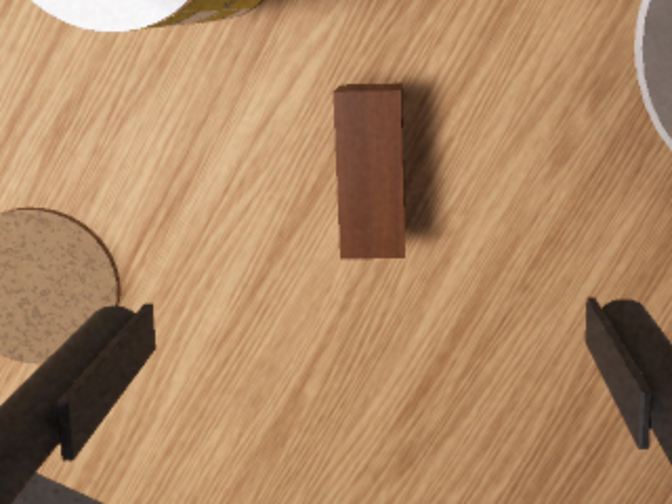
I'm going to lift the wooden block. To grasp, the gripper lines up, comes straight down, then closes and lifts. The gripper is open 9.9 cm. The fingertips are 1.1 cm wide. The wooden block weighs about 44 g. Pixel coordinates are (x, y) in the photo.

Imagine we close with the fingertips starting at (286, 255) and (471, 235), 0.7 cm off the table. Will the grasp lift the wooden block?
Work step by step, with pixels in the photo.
Way in: clear.
The fingers overlap it by 2.0 cm from their tips.
Width at the pads: 3.1 cm
Once gripped, the pads press on it head-on.
Weight: about 44 g
Center of mass: (371, 169), 4.2 cm horizontally from the middle of where it's gripped
The pads can hold that.
Answer: Yes.
